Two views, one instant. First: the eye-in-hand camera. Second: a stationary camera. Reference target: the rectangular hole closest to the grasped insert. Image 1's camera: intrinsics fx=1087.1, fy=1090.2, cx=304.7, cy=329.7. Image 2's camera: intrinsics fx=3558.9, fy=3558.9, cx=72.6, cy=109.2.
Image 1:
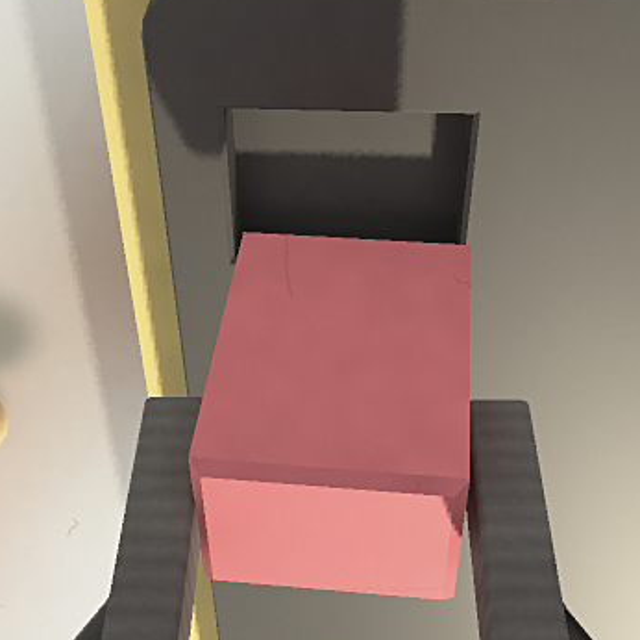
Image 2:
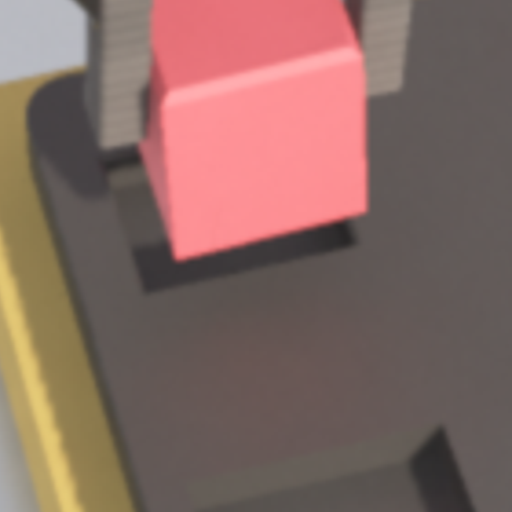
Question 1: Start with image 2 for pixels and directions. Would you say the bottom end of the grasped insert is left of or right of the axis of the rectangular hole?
Right

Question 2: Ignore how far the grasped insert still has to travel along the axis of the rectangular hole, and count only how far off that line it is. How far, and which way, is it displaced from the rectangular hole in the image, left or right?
3.2 mm right

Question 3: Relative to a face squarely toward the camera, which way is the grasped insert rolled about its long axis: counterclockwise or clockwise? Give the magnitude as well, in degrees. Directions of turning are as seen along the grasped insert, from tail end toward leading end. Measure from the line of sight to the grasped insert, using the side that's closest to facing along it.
Counterclockwise, 13°

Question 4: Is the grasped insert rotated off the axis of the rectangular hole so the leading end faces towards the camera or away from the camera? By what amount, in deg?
Away, 1°

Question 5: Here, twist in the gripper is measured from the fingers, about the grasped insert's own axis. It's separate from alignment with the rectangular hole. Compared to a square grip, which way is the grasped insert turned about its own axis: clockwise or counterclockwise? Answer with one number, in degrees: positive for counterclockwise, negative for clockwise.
0

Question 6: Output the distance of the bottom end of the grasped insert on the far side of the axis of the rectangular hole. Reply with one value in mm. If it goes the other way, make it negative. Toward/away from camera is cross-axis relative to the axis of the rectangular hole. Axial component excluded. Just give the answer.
-5.5
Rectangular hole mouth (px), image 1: (346, 193)
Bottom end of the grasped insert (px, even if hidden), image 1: (355, 294)
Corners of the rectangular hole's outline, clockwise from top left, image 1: (222, 111), (473, 117), (458, 266), (234, 260)
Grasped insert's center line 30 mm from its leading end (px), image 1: (331, 499)
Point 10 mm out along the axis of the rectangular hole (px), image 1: (343, 245)
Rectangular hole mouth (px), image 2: (227, 200)
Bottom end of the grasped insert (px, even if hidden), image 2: (252, 184)
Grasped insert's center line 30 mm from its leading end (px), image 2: (242, 43)
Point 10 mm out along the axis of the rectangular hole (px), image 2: (227, 155)
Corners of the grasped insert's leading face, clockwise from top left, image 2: (151, 157), (318, 115), (354, 211), (183, 254)
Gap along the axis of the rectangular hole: 11.3 mm
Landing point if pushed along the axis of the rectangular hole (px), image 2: (251, 234)
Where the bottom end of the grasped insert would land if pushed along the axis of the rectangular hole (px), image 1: (358, 234)
